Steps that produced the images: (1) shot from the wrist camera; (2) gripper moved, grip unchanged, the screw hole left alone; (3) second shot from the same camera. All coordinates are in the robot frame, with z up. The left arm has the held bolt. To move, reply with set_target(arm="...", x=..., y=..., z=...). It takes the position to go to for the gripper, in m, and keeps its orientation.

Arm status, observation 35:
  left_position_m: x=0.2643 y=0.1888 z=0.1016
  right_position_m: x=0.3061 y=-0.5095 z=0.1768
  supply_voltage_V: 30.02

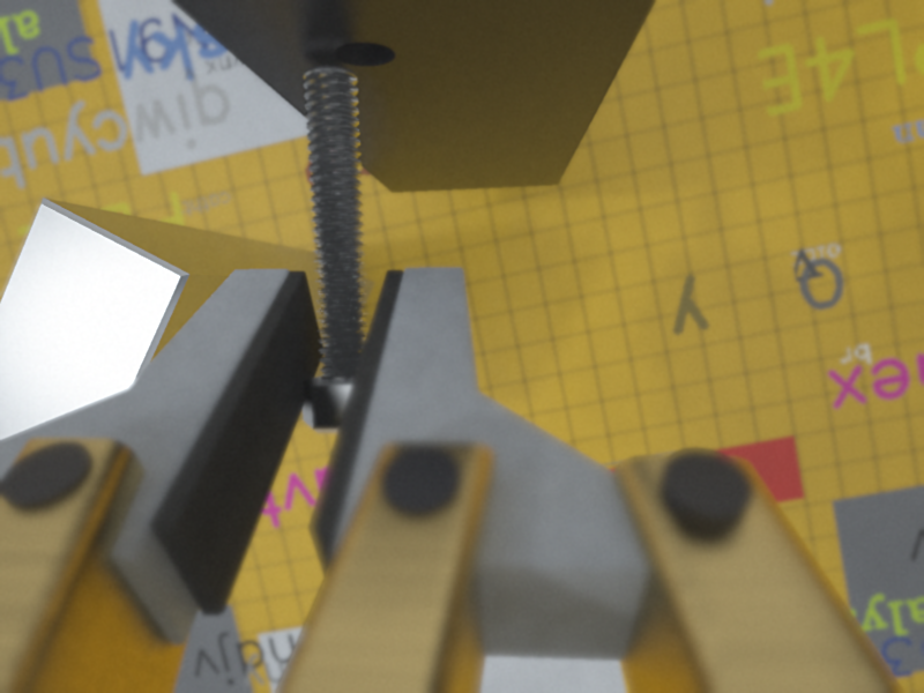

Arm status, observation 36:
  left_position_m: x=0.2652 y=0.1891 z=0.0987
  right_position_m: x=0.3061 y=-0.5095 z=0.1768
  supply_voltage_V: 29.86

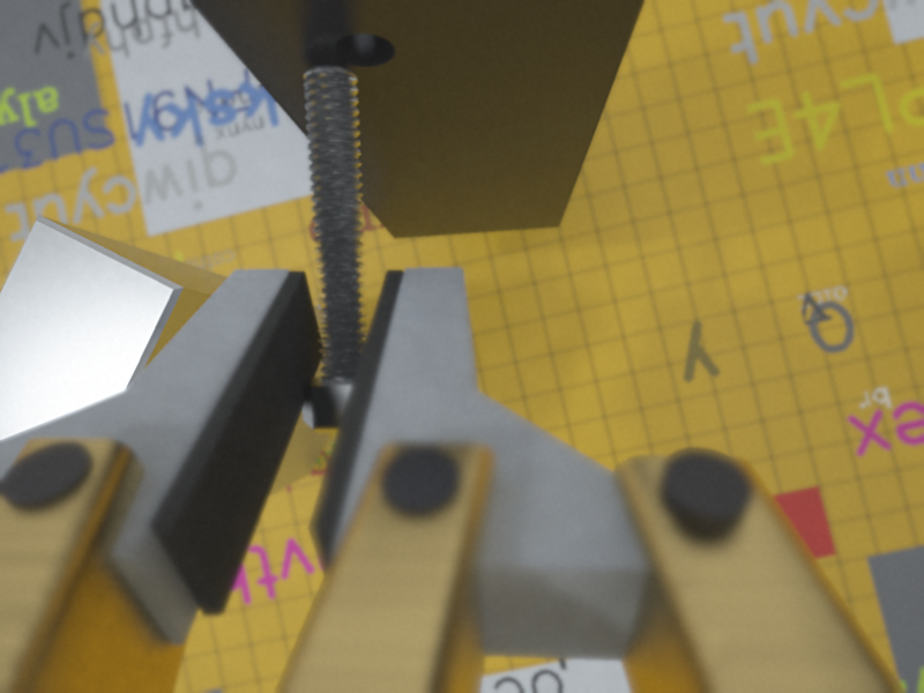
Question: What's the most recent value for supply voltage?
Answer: 29.86 V
